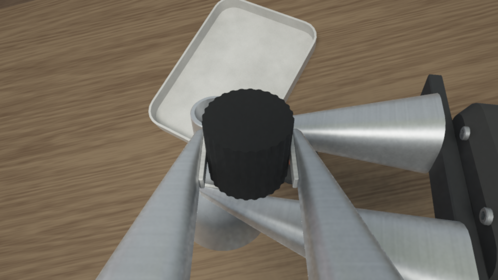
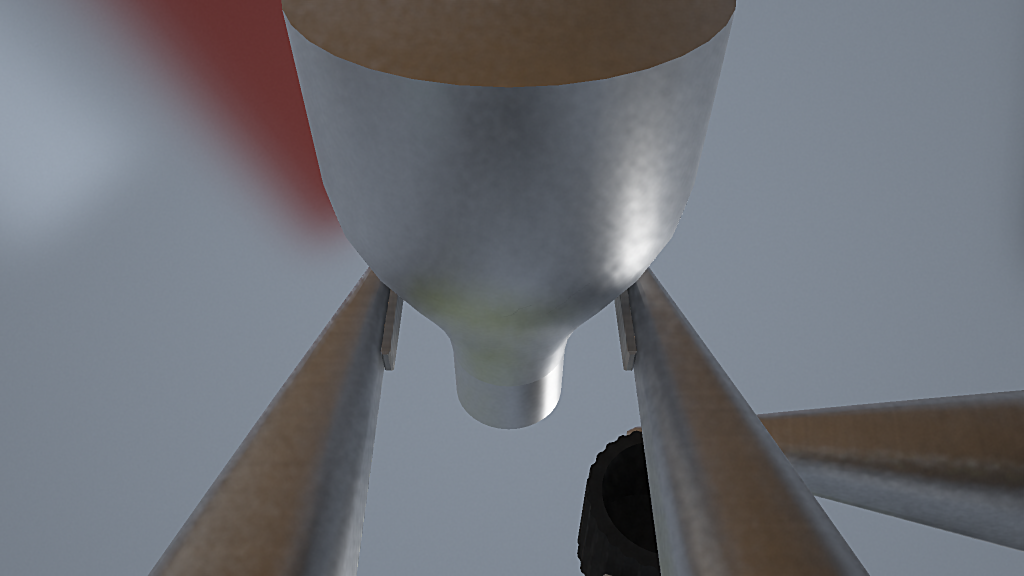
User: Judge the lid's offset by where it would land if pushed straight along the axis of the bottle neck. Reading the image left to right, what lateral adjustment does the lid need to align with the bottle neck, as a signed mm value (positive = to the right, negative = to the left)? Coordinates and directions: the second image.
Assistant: -26.1 mm
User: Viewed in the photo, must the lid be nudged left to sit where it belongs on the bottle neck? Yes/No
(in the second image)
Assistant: Yes
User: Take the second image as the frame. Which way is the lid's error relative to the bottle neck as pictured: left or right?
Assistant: Right
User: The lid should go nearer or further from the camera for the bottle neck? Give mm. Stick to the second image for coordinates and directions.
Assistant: Further, 13.6 mm.
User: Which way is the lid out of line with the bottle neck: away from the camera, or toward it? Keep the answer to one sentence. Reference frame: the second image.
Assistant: It is out of line toward the camera.
